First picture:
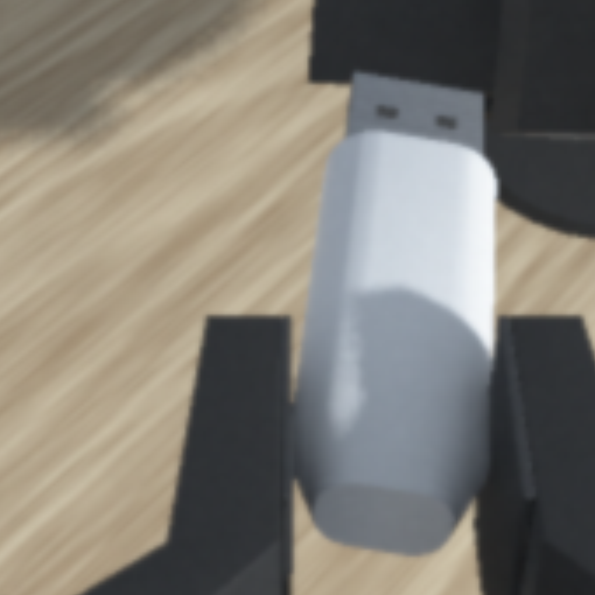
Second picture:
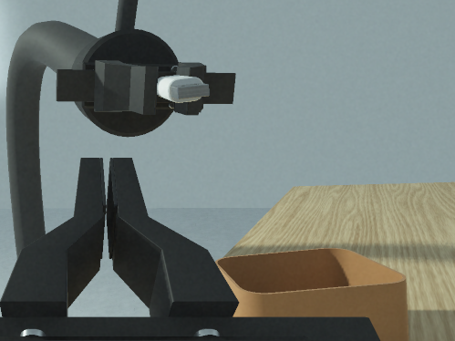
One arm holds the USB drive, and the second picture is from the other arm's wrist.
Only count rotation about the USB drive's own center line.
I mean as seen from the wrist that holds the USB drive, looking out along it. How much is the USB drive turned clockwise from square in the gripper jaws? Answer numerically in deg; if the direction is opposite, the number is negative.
8

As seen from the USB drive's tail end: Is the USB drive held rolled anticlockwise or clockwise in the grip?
clockwise

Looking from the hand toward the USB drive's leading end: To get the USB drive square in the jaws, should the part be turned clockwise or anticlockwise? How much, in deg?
anticlockwise, 8°
